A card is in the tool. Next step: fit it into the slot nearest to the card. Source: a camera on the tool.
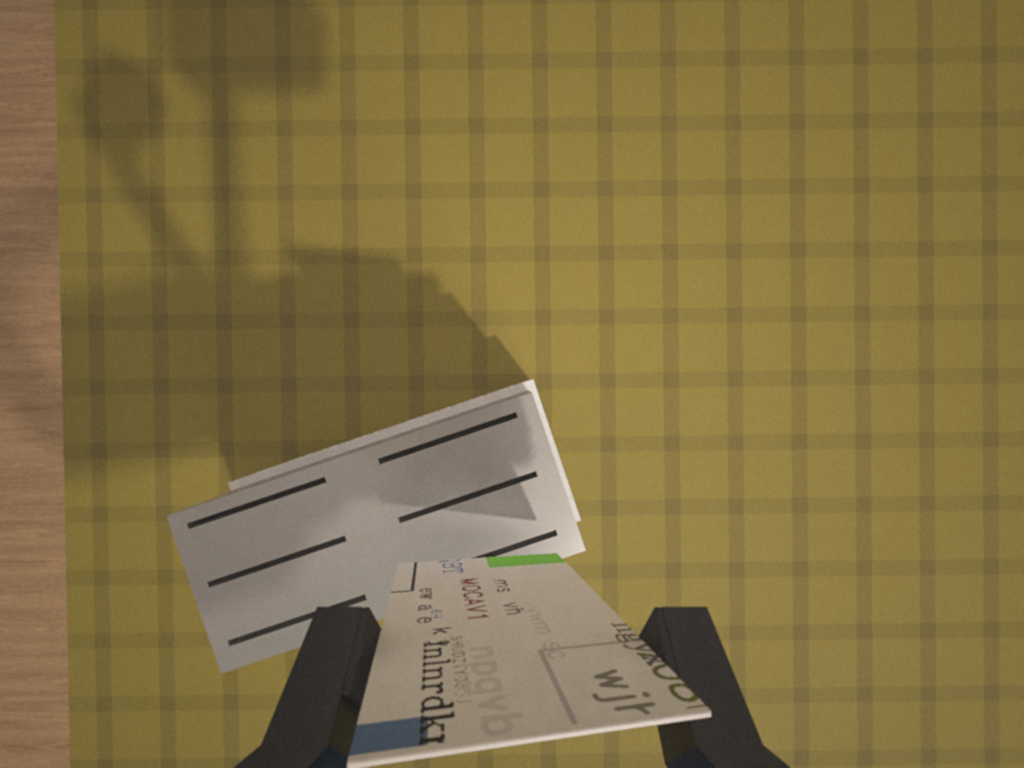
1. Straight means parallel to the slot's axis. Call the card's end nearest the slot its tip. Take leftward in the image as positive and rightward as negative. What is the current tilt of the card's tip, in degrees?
9.2°
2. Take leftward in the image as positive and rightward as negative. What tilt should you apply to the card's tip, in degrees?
-9.2°
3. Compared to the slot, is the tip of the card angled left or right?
Left.
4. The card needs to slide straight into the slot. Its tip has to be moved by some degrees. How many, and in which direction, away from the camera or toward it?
7.6 degrees, toward the camera.
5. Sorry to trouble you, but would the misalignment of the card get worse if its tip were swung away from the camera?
Yes
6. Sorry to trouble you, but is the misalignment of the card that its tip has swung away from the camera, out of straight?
Yes
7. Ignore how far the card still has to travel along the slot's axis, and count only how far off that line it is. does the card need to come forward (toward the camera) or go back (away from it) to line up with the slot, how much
back, 5.6 mm
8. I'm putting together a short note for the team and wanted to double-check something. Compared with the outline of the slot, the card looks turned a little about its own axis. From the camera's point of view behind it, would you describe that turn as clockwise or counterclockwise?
Clockwise
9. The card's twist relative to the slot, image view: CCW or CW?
CW
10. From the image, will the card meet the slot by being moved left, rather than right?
No
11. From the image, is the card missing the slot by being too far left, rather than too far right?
Yes
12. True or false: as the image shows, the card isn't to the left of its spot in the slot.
False
